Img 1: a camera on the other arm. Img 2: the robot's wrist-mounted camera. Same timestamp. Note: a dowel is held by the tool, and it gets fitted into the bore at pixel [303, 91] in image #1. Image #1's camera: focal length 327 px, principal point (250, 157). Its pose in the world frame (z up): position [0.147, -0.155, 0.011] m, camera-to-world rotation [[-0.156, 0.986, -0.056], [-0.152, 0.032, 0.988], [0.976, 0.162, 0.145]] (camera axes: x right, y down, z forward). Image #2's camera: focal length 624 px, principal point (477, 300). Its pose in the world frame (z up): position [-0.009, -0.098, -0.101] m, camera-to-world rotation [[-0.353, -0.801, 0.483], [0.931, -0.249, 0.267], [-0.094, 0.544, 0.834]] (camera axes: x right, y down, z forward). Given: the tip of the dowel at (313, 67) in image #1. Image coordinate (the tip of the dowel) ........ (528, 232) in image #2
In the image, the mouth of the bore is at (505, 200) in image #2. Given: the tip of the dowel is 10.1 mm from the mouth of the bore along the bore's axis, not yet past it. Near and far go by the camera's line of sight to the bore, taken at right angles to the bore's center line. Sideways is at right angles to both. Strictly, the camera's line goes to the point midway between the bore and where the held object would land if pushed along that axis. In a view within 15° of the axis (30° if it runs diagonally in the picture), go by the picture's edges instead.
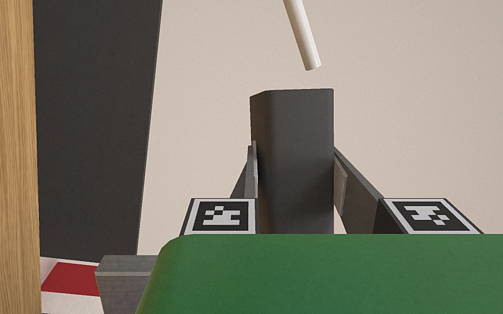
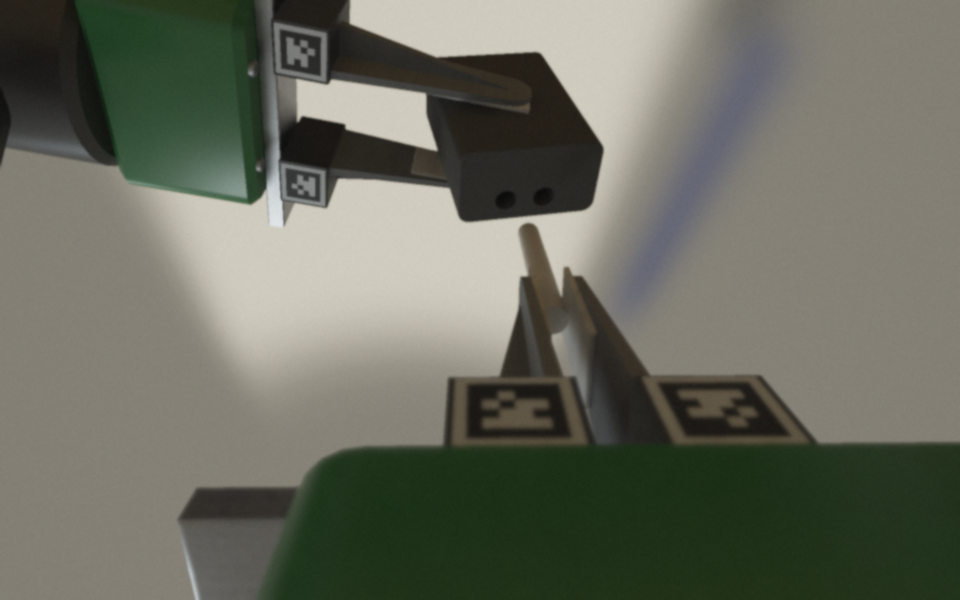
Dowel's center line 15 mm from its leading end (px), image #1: (302, 31)
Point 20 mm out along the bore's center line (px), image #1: (302, 40)
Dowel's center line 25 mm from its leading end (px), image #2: (535, 258)
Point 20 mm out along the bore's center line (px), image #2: (522, 239)
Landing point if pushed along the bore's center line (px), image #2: (520, 213)
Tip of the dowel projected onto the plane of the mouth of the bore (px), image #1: (313, 91)

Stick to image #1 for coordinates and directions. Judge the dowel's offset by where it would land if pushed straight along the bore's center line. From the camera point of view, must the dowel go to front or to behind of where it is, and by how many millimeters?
To front, 6.8 mm

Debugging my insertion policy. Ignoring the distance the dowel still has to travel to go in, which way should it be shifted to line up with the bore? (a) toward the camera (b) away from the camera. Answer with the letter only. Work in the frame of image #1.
a

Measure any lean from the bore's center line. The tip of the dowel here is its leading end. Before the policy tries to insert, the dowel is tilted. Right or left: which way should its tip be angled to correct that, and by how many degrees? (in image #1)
Left, 17 degrees

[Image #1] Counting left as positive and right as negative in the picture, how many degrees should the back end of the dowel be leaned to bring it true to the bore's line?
-17°

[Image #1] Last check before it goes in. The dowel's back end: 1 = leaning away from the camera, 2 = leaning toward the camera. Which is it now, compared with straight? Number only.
2

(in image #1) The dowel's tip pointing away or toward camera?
away

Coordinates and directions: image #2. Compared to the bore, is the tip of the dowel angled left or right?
Right.

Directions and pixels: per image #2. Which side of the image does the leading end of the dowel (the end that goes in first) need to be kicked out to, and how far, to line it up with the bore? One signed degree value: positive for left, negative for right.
2°
